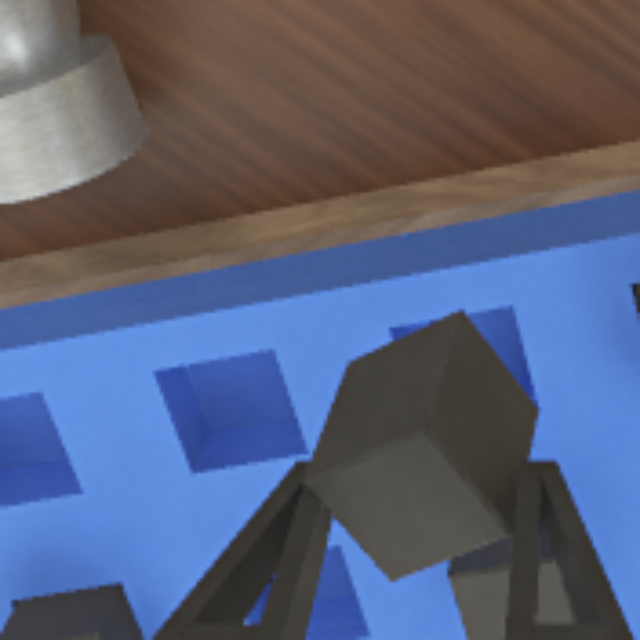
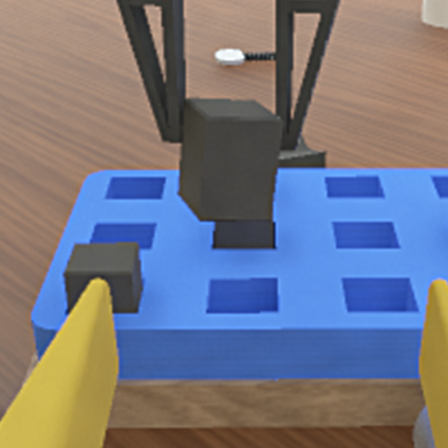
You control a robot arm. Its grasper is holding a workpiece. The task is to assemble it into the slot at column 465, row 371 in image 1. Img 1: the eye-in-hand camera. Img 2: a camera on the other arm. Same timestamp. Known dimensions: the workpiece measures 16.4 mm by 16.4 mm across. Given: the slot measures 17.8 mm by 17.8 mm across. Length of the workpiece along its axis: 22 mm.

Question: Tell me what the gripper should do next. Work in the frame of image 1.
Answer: Tilt the workpiece's rear end 4 degrees to the right and 8 degrees toward the viewer, pivoting on its leading end. Turn it 20 degrees clockwise, as seen from its rear end. Shift the workpiece 2.4 mm to the right and 16.3 mm away from the viewer. Then push it straight in.
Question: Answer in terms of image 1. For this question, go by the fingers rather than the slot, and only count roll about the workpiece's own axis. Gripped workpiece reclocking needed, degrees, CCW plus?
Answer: -31°
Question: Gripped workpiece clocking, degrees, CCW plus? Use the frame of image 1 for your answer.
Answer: +31°
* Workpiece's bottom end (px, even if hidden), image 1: [444, 383]
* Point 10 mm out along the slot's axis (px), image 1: [460, 408]
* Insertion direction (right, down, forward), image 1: [0.00, -0.42, 0.91]
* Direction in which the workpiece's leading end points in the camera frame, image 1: [0.09, -0.52, 0.85]
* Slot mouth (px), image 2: [243, 295]
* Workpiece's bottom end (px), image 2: [223, 208]
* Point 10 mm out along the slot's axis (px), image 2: [242, 259]
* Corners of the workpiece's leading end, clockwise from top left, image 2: [180, 197], [244, 197], [268, 220], [200, 221]
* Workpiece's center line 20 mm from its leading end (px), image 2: [232, 117]
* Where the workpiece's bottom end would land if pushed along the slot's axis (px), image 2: [226, 328]
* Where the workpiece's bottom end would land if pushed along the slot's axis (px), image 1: [464, 266]
